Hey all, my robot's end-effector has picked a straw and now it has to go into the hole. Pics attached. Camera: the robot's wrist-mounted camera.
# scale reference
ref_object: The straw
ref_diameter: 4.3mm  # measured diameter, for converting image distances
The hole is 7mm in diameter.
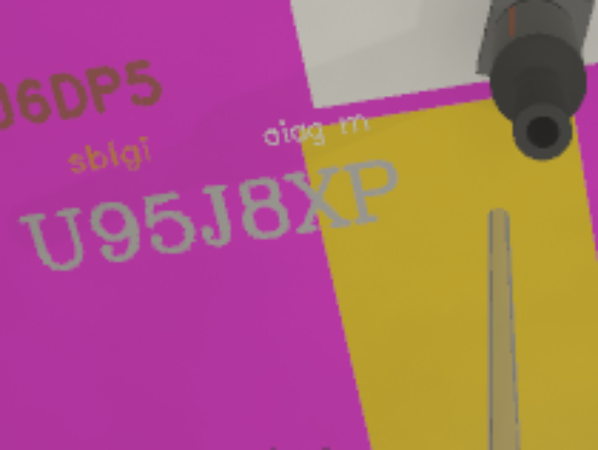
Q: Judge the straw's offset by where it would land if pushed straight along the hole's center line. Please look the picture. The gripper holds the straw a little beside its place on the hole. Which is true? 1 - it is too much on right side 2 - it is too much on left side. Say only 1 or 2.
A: 2
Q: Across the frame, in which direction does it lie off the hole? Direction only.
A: left
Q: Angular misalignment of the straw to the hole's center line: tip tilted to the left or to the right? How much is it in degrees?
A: left, 1°
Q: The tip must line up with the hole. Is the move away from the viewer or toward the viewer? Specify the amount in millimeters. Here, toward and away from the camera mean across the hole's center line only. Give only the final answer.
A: toward, 16.4 mm
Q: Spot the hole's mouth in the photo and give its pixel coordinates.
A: (542, 132)
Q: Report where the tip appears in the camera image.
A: (498, 216)
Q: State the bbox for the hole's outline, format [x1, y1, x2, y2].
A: [526, 116, 559, 148]
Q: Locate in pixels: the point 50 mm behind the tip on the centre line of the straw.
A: (501, 328)
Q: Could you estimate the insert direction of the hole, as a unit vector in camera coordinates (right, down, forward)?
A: [0.00, -0.28, 0.96]
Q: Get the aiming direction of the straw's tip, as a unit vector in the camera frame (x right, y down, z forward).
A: [-0.02, -0.28, 0.96]
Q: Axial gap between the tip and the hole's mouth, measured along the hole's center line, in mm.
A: 6.1 mm
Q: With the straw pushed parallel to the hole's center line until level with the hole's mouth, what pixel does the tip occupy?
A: (499, 206)
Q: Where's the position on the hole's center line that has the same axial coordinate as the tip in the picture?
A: (543, 141)
